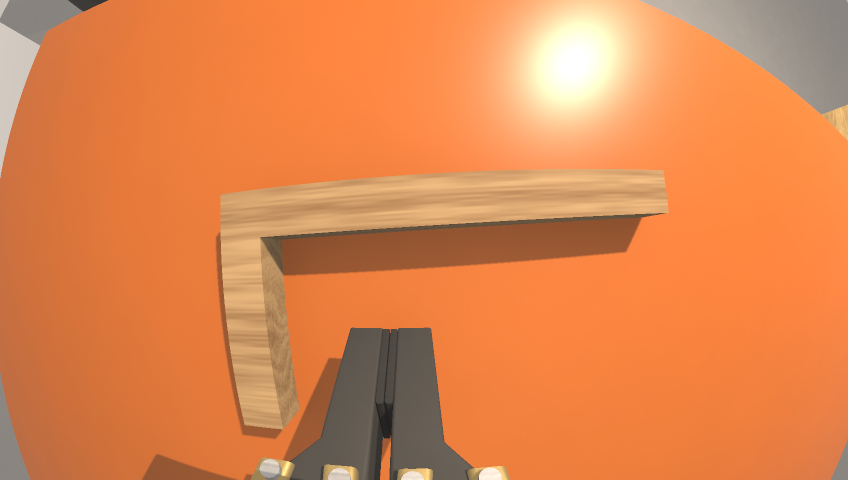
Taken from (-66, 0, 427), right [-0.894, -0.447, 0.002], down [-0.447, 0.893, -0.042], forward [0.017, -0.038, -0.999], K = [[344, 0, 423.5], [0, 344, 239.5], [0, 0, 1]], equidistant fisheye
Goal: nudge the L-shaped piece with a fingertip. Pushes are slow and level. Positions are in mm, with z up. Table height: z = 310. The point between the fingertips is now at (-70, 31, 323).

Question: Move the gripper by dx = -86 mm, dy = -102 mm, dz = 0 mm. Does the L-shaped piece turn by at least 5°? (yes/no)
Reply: no

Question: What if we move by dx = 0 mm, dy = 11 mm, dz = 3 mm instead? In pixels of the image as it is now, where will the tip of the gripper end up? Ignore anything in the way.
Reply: (376, 383)
